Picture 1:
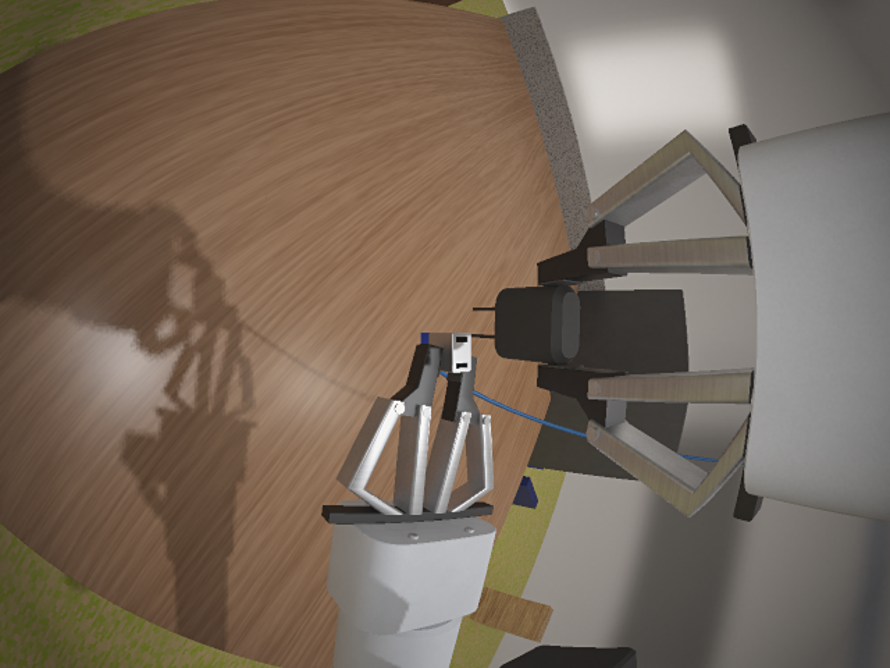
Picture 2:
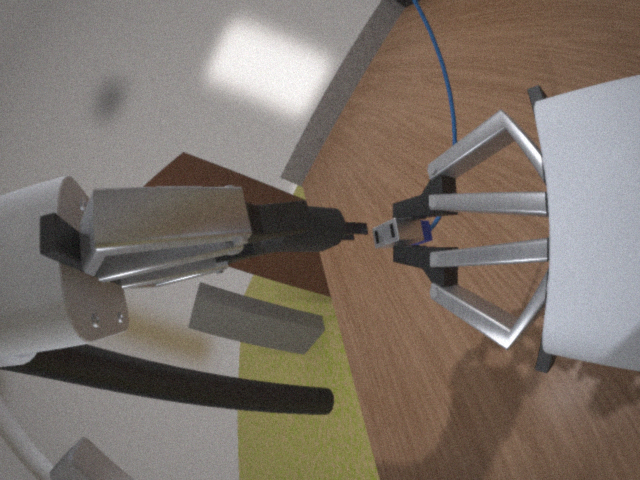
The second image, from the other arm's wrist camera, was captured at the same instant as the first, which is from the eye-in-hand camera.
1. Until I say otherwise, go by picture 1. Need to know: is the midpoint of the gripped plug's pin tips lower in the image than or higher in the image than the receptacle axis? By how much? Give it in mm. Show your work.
Tip at [476, 322], receptacle at [462, 352]
Gap along the axis ≈ 4.6 mm
Pushed straight in, it lands at [470, 322]
Its miss has a component of 29.9 px up in the image
Scale that way ≈ 2.04 px/mm
Offset = 29.9 / 2.04 = 14.7 mm
So: Higher, 14.7 mm

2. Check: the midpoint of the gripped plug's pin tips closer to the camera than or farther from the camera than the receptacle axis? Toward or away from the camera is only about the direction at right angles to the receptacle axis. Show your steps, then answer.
Picture 1: tip at [476, 322], receptacle at [462, 352]
Picture 2: tip at [360, 232], receptacle at [384, 233]
Let g be the gap along the axis, d the offset away from picture 1's camera, and s the offset downward in picture 1
s ≈ -14.6 mm
In picture 1 it looks 5.9 mm out along the axis: 0.65 g + 0.76 d + 0.05 s = 5.9
In picture 2 it looks -0.8 mm across the axis (down is positive): -0.96 d - 0.26 s = -0.8
Solving: g = 4.6 mm, d = 4.8 mm
So: Farther

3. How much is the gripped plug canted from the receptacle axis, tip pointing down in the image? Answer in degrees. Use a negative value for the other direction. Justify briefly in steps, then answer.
Tip at [476, 322]
50 mm back along its center line: [562, 324]
If it were straight, that would be at [562, 320]
The difference has a component of 4.8 px down in the image
At about 2.57 px/mm, that's 4.8 / 2.57 = 1.9 mm
Its rear end leans asin(1.9 / 50) = 2° that way, so its tip points up in the image
So: -2

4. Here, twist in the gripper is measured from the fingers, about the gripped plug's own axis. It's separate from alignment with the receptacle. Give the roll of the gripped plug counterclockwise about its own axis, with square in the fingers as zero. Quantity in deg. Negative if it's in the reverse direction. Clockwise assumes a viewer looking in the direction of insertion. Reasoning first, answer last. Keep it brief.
Across its tip, its midline runs from [475, 337] to [476, 307]
Square in the fingers, that would run from [475, 337] to [476, 307]
So it's rolled about 0°
So: 0

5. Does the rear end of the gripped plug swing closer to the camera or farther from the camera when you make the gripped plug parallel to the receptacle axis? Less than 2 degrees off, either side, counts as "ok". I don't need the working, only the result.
ok

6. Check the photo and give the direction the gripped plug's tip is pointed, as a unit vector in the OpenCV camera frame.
[-0.61, -0.04, 0.79]

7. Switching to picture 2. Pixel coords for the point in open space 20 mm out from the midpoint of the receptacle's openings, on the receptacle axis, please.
[353, 233]

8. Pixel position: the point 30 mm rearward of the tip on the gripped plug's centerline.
[313, 230]

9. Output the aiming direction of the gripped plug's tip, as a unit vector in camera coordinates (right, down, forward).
[0.87, 0.01, 0.49]

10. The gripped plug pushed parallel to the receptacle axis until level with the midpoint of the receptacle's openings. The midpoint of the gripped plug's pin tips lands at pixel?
[366, 232]
